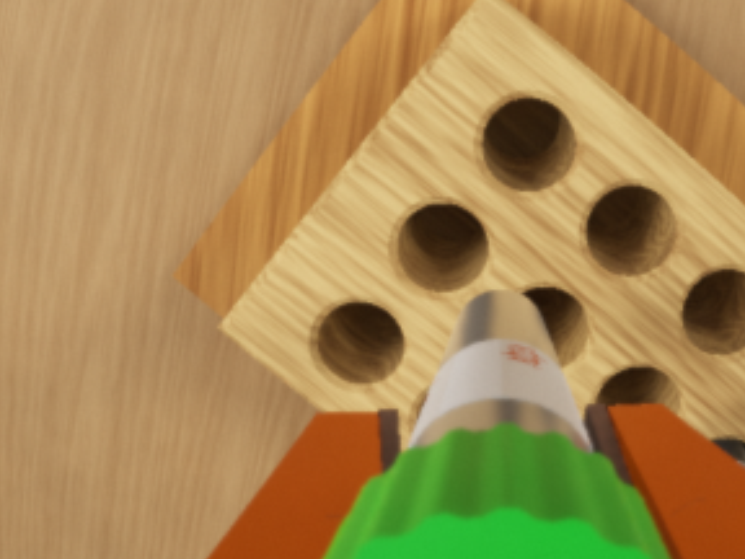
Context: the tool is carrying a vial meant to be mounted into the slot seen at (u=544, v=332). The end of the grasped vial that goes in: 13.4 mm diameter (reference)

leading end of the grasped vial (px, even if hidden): (499, 333)
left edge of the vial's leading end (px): (459, 337)
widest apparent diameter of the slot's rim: 91 px
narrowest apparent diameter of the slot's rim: 85 px
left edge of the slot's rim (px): (498, 336)
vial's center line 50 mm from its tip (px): (499, 413)
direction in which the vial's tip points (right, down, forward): [0.17, 0.00, 0.99]
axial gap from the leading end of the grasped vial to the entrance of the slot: 33 mm
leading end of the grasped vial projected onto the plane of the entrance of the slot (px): (499, 273)
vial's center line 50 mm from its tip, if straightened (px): (496, 509)
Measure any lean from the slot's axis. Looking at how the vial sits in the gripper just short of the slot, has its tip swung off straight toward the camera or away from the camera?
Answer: Its tip has swung 11° away from the camera.
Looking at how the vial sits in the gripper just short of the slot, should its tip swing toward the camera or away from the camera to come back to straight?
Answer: Its tip should swing 11° toward the camera.
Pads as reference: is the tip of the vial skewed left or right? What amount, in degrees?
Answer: right, 10 deg
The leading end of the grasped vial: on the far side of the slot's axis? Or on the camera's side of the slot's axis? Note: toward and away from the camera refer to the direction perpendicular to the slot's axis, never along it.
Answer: camera's side
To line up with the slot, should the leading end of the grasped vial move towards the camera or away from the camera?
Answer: away
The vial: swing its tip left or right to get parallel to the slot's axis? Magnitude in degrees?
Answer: right, 1 deg
